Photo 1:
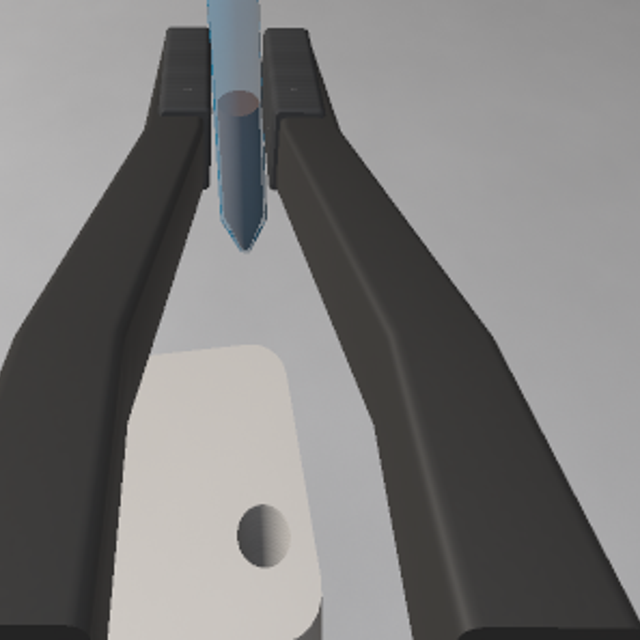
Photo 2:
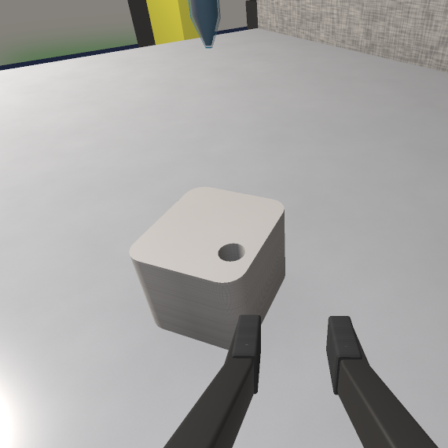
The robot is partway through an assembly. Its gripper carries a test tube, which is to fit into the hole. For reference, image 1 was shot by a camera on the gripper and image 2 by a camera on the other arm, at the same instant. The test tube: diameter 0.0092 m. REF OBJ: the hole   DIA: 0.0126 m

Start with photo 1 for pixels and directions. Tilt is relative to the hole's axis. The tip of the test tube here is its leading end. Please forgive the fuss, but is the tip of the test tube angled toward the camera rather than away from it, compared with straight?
Yes
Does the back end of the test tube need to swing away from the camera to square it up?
No
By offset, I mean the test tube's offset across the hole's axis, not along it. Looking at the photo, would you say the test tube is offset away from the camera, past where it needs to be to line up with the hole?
Yes
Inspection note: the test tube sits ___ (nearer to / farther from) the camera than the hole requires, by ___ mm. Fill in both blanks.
Farther from, 4 mm
